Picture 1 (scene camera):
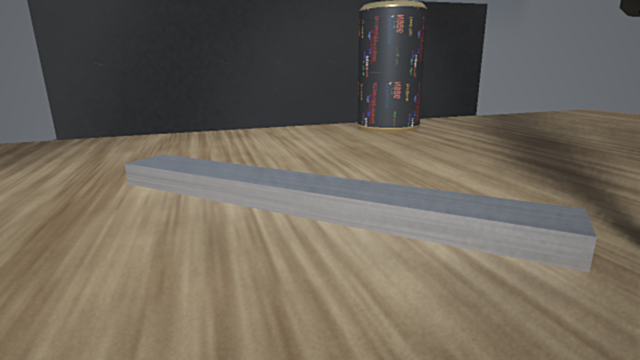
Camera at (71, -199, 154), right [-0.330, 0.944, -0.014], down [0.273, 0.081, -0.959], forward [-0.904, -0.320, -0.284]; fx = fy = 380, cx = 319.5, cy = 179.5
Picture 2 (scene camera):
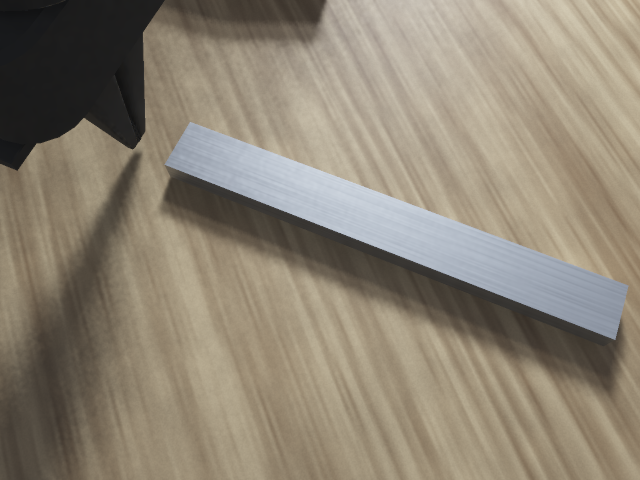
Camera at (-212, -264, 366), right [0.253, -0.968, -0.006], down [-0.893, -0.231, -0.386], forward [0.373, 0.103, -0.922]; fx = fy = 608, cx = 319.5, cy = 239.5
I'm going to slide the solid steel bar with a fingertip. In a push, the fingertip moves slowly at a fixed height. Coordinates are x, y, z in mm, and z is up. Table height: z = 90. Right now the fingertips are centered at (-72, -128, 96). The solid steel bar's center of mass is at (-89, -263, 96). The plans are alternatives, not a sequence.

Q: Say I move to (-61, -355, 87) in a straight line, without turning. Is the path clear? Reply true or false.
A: false

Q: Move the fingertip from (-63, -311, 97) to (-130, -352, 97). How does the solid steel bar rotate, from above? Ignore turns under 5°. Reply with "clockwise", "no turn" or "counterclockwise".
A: clockwise

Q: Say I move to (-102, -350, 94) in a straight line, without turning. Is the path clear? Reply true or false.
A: false
